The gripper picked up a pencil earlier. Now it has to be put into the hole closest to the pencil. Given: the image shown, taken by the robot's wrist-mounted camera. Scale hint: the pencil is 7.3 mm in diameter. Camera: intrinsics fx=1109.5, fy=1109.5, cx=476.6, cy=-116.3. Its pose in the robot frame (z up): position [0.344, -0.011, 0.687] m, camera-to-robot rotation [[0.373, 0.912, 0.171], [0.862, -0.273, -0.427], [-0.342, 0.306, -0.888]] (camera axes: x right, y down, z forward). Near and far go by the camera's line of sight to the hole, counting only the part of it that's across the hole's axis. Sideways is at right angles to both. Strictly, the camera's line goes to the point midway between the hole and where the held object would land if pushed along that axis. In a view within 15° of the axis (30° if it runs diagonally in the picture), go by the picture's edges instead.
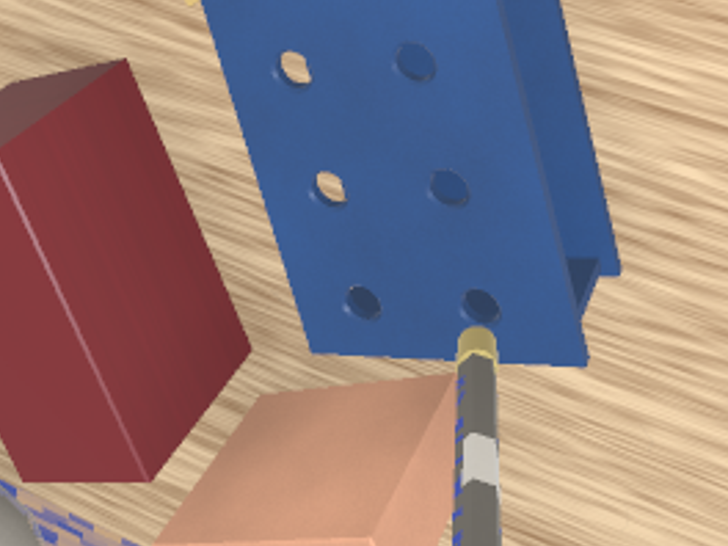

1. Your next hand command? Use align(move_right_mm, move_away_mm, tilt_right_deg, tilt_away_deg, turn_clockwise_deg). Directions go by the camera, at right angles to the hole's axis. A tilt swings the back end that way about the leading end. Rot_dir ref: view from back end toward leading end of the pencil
align(-2.5, 3.8, -14, 19, 0)
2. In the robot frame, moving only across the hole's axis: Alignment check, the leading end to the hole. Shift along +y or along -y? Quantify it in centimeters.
-y, 0.4 cm
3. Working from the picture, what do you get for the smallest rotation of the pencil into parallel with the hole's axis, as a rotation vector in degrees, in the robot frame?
[23, 3, 0]
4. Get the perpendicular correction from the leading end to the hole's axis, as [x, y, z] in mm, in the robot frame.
[0.9, -4.5, 0.0]
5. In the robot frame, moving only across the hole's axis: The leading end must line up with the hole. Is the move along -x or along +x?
+x
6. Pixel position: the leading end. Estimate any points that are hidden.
(477, 342)
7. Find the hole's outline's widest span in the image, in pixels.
41 px
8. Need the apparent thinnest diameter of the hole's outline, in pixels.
30 px
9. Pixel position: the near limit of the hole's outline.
(486, 295)
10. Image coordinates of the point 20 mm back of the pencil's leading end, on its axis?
(477, 405)
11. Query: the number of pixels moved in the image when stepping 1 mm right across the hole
5.1
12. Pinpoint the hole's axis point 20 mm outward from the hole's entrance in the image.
(441, 380)
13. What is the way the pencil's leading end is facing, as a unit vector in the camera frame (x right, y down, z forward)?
[0.00, -0.13, 0.99]
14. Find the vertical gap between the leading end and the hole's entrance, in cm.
1.2 cm
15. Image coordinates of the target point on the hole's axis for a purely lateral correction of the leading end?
(458, 348)
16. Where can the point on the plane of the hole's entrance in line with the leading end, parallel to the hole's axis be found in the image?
(497, 302)
